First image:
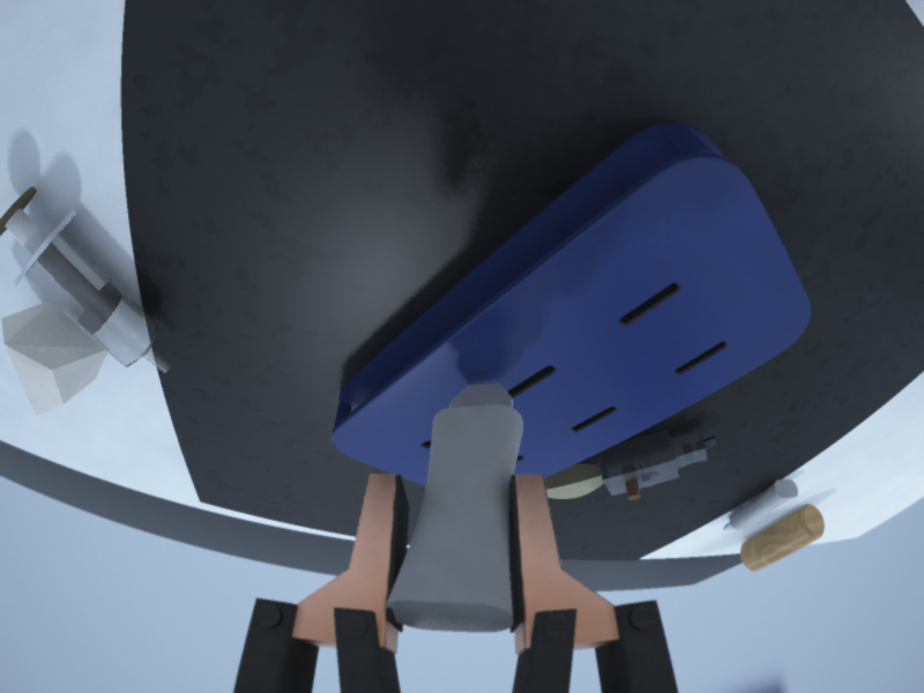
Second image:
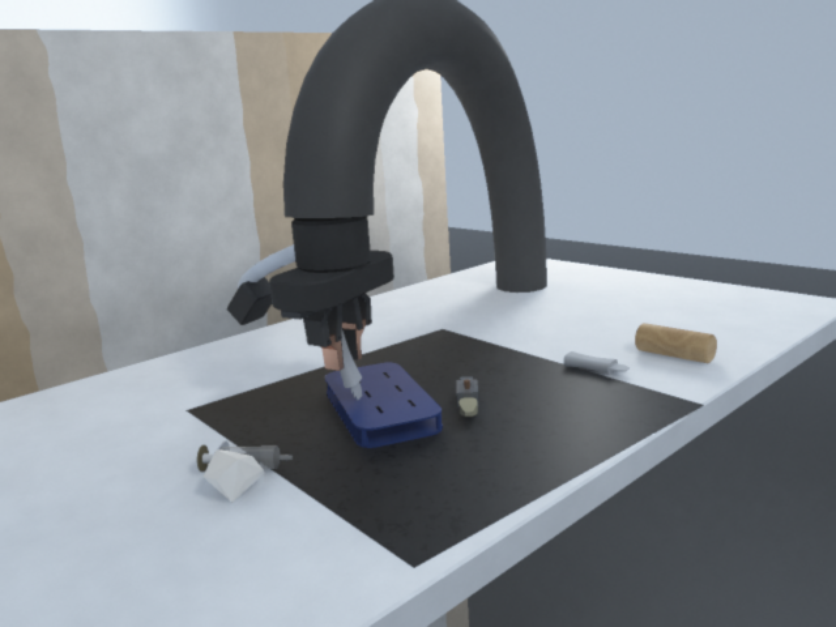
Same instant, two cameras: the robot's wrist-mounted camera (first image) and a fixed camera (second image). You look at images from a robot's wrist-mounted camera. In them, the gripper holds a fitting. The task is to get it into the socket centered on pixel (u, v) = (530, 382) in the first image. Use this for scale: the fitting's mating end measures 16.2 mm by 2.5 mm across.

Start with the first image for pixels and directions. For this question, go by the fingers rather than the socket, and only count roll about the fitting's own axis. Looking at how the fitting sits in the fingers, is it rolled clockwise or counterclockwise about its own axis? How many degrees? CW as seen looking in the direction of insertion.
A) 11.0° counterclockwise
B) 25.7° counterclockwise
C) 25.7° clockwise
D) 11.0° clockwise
A
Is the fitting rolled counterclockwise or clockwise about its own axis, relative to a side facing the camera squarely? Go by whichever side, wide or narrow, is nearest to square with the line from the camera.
counterclockwise
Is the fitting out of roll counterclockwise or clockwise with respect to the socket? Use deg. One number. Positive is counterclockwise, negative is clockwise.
-36.6
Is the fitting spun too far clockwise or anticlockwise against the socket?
clockwise
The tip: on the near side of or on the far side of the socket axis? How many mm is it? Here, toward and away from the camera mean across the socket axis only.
near side, 1.6 mm
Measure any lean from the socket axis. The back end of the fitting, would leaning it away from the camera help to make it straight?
Yes
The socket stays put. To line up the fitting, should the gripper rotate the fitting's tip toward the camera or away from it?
Rotate the tip 15.8° toward the camera.
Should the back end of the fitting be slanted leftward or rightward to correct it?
It should be slanted rightward.
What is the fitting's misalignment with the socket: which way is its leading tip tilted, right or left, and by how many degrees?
Right, 5.1 degrees
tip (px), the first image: (483, 386)
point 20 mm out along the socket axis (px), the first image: (536, 446)
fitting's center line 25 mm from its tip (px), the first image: (473, 453)
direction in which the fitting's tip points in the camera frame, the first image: [0.12, -0.54, 0.83]
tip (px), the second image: (359, 397)
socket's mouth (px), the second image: (367, 394)
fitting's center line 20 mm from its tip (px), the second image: (351, 378)
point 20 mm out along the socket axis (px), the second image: (366, 373)
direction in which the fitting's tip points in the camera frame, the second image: [0.34, 0.91, 0.24]
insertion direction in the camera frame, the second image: [0.06, 0.96, 0.28]
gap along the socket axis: 1.4 mm
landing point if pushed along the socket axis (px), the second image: (359, 399)
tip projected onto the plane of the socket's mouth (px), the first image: (483, 382)
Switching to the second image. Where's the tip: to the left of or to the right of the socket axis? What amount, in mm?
left, 7.5 mm
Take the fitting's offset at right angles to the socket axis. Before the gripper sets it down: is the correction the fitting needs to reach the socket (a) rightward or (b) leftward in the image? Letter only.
a
